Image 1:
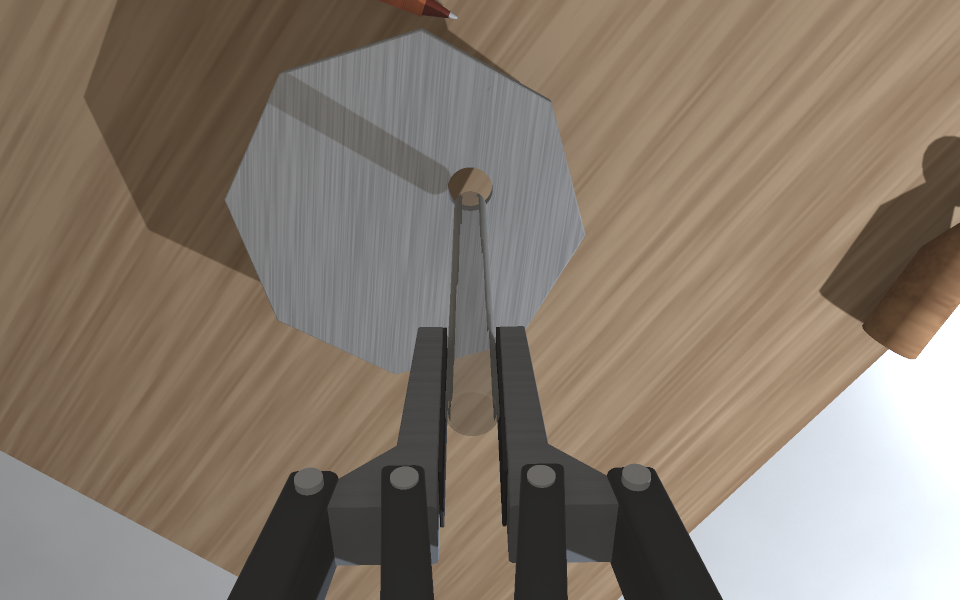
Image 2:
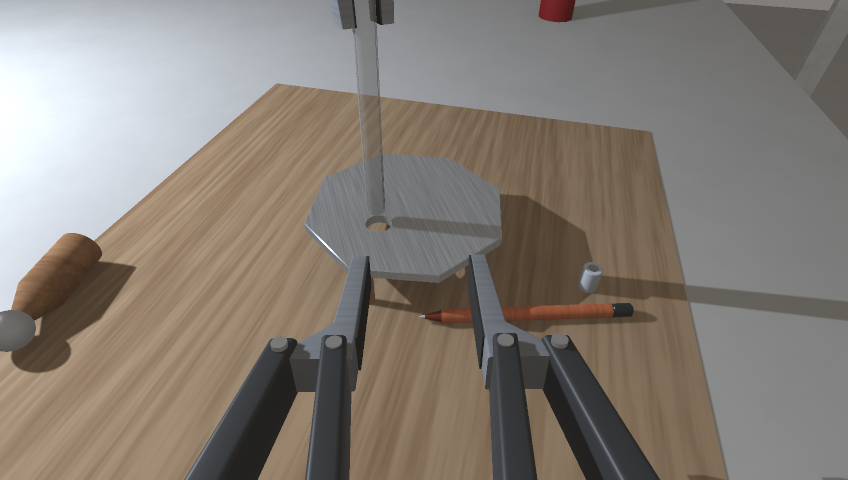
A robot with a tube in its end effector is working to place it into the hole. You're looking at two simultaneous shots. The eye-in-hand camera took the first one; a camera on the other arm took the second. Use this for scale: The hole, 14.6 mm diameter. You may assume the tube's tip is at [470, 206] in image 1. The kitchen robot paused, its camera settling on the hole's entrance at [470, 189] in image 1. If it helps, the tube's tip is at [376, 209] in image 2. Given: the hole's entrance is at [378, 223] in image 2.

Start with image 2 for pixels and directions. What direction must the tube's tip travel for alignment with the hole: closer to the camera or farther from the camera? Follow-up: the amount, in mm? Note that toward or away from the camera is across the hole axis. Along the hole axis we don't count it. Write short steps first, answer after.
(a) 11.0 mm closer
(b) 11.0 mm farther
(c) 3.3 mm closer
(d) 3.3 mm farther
Image 2: tip at [376, 209], hole at [378, 223]
Image 1: tip at [470, 206], hole at [470, 189]
Let g be the gap along the axis, d the offset away from image 2's camera, and s the offset to the right in image 2
s ≈ -1.0 mm
In image 2 it looks 7.7 mm out along the axis: 0.77 g + 0.64 d = 7.7
In image 1 it looks 5.4 mm out along the axis: 0.29 g + 0.91 d - 0.29 s = 5.4
Solving: g = 7.3 mm, d = 3.3 mm
Final answer: c
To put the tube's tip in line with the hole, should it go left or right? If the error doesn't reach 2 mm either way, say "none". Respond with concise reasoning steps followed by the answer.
Tip at [376, 209], hole at [378, 223]
Gap along the axis ≈ 7.4 mm
Pushed straight in, it lands at [376, 219]
Its miss has a component of 1.8 px left
Scale that way ≈ 1.8 px/mm
Offset = 1.8 / 1.8 = 1.0 mm
Final answer: none
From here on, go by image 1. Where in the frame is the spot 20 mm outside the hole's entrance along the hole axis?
[470, 208]
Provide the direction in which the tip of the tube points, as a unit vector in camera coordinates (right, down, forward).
[-0.01, -0.41, 0.91]
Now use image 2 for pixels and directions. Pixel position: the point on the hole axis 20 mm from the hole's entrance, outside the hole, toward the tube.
[377, 194]
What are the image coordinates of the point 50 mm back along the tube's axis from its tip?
[370, 127]
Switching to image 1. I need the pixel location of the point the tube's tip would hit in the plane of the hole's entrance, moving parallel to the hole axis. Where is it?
[470, 199]
